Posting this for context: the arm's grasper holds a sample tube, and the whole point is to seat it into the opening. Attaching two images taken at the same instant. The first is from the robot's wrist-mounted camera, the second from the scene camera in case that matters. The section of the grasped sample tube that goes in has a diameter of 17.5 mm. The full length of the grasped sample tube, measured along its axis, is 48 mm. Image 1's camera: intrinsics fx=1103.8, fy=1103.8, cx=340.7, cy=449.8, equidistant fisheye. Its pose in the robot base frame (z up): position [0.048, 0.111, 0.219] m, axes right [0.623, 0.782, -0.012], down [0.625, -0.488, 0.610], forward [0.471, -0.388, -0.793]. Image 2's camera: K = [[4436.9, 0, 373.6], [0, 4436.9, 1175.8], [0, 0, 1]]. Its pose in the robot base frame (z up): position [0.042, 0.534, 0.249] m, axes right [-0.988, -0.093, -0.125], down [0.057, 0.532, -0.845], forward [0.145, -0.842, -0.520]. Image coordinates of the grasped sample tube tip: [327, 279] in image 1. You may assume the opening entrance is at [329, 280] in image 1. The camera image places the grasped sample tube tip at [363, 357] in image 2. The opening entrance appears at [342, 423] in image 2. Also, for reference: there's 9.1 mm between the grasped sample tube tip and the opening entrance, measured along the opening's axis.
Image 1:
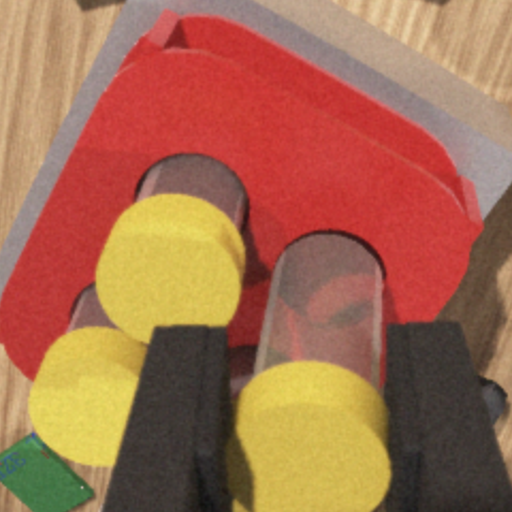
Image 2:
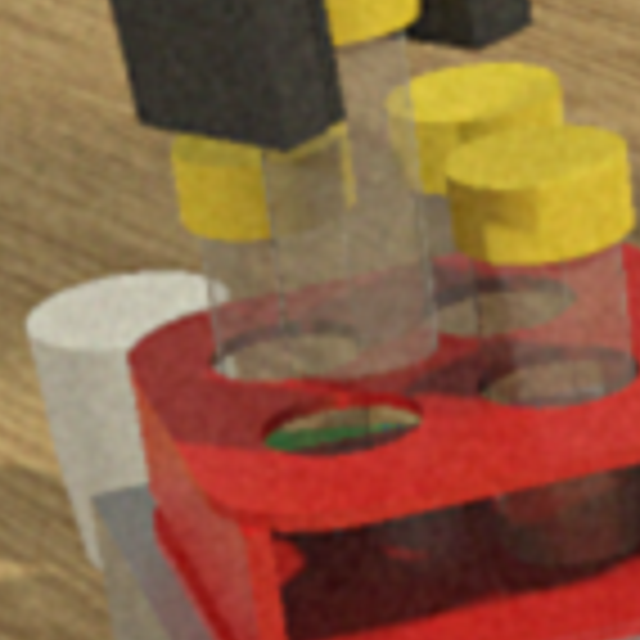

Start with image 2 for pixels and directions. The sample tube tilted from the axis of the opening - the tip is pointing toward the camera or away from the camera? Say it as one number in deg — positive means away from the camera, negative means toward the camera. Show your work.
If it were straight, the sample tube would be seen about 69° from end-on
It's seen about 71° from end-on
Its back end leans 71 - 69 = 2° away from the camera, so its tip points toward the camera
Answer: -2
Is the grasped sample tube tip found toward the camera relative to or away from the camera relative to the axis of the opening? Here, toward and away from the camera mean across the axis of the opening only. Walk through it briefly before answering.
Image 2: tip at [363, 357], opening at [342, 423]
Image 1: tip at [327, 279], opening at [329, 280]
Let g be the gap along the axis, d the offset away from image 2's camera, and s the offset to the right in image 2
s ≈ 3.5 mm
In image 2 it looks 7.0 mm out along the axis: 0.93 g + 0.37 d = 7.0
In image 1 it looks -0.3 mm across the axis (right is positive): -0.65 d - 0.76 s = -0.3
Solving: g = 9.0 mm, d = -3.6 mm
Answer: toward
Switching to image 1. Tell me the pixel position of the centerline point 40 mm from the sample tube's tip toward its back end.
[310, 432]
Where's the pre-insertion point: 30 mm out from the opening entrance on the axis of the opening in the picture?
[325, 378]
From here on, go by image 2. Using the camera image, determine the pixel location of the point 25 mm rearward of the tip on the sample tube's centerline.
[338, 145]
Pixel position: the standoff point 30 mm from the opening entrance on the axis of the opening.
[307, 176]
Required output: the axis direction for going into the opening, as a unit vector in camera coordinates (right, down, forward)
[0.13, 0.84, 0.52]
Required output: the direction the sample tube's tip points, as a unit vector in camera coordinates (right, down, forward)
[0.11, 0.87, 0.49]
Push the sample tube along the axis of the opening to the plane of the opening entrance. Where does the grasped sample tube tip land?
[373, 431]
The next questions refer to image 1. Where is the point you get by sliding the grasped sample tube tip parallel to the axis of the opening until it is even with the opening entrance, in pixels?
[329, 253]
